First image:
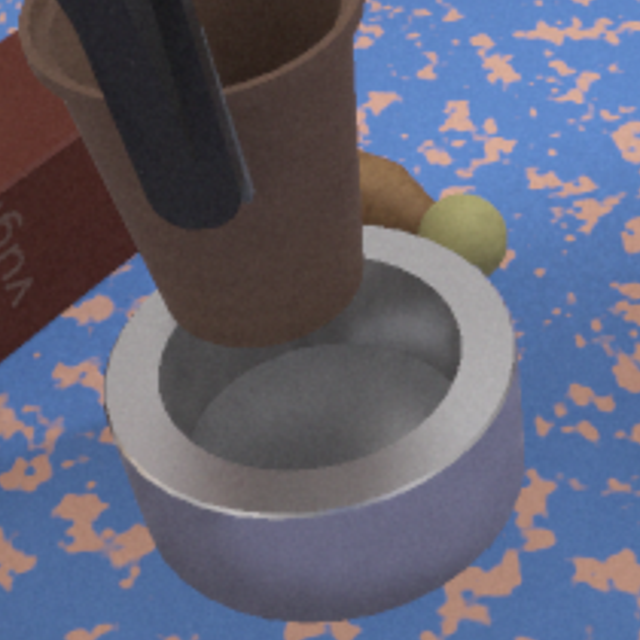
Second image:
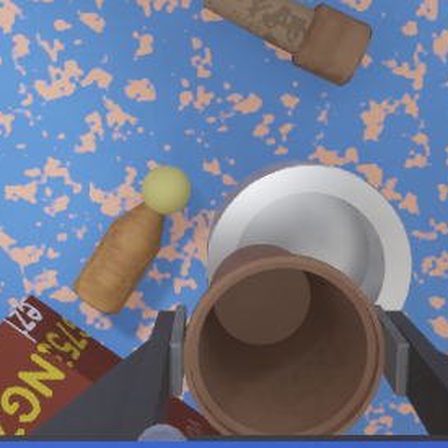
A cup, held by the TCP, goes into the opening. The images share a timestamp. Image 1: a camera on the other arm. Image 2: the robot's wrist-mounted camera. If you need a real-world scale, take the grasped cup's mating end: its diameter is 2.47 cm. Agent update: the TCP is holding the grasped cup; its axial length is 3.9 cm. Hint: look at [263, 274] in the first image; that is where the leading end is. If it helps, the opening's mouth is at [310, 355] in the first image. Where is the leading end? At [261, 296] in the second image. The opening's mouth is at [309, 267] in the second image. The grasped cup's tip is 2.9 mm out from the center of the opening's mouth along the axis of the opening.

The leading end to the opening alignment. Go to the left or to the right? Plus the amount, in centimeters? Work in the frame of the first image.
right, 0.33 cm
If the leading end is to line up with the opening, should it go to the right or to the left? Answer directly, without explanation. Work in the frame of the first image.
right
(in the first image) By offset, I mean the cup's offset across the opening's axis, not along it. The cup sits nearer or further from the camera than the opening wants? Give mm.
Further, 12.7 mm.
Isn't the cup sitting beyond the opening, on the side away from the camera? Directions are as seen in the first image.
Yes
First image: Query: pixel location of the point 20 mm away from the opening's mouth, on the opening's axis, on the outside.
[281, 224]
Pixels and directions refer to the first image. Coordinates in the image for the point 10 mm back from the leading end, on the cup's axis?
[247, 212]
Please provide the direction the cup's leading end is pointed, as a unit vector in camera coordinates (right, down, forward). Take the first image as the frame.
[0.06, 0.63, 0.77]
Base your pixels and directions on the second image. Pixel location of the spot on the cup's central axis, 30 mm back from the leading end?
[277, 338]
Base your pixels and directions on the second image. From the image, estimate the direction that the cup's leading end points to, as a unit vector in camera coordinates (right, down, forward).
[-0.03, -0.08, 1.00]
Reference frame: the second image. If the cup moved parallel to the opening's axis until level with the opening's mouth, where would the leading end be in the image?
[260, 292]
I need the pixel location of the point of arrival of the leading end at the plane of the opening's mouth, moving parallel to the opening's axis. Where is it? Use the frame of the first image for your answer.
[267, 292]
